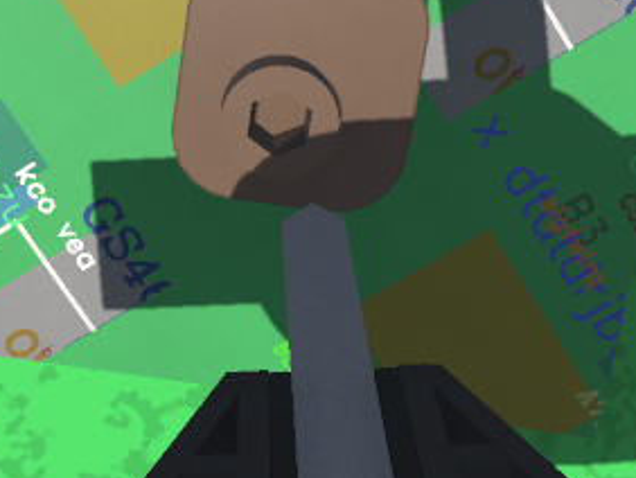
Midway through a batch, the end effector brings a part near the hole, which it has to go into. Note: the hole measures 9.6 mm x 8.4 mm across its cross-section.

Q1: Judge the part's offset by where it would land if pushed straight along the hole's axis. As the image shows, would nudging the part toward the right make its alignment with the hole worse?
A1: Yes

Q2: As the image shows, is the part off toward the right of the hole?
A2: Yes

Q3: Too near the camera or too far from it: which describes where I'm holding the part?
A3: Too far from it.

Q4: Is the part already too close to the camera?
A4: No

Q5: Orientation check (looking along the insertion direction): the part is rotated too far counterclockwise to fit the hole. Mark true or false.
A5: True

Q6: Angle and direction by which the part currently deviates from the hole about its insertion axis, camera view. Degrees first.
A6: 11° counterclockwise

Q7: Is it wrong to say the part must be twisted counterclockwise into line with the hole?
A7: Yes
